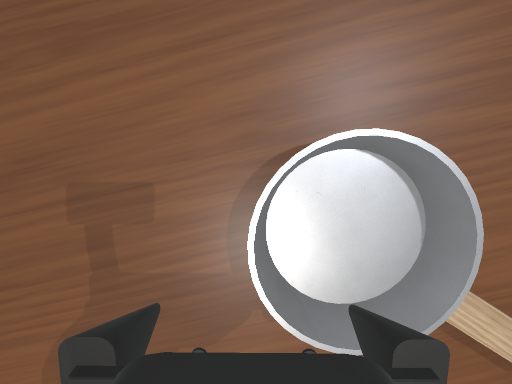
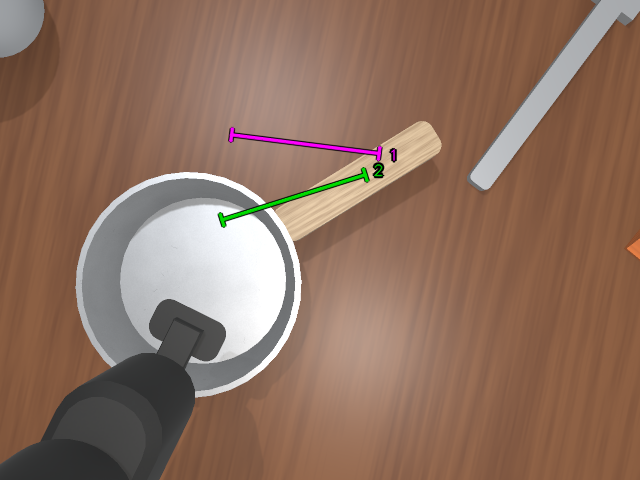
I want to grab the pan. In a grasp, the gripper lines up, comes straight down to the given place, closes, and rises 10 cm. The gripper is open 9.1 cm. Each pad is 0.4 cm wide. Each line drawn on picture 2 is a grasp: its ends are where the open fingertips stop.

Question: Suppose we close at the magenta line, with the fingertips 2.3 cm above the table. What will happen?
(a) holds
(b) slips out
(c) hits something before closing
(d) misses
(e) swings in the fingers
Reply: c
